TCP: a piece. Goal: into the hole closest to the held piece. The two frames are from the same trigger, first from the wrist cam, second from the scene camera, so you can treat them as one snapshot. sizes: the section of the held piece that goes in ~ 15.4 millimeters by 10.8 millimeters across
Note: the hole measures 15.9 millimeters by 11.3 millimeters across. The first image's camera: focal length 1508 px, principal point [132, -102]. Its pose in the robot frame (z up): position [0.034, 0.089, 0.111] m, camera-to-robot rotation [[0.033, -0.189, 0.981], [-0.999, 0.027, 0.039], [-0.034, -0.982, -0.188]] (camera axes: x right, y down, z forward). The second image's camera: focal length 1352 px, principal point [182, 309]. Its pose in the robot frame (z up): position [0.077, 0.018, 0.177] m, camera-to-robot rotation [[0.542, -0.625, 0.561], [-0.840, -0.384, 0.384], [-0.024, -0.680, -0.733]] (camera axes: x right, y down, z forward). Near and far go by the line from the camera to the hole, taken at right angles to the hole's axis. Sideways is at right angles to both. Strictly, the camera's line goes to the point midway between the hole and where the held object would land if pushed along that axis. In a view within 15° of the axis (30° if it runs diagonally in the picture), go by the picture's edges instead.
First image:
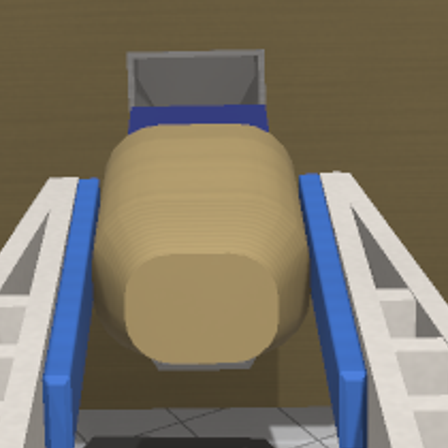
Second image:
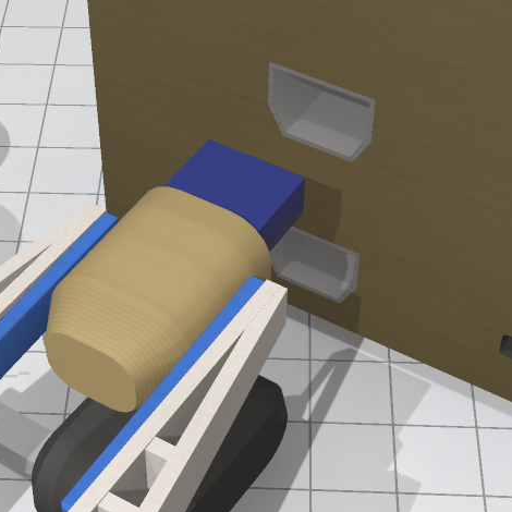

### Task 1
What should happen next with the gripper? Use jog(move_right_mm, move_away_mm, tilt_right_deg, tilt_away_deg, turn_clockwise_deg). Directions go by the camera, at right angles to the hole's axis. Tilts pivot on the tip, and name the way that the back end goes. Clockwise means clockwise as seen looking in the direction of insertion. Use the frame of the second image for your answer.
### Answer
jog(-0.1, 0.1, 0, 0, 0)
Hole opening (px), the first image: [196, 99]
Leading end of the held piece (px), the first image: [199, 149]
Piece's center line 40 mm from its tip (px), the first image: [201, 308]
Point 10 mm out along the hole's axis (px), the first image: [197, 125]
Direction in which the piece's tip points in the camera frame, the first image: [0.04, -0.19, 0.98]
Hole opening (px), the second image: [319, 115]
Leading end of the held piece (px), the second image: [256, 186]
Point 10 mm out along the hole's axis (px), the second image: [285, 153]
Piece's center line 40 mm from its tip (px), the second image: [90, 372]
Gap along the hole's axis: 18.3 mm
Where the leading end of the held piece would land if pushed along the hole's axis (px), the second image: [320, 115]
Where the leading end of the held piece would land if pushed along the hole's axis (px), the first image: [197, 98]
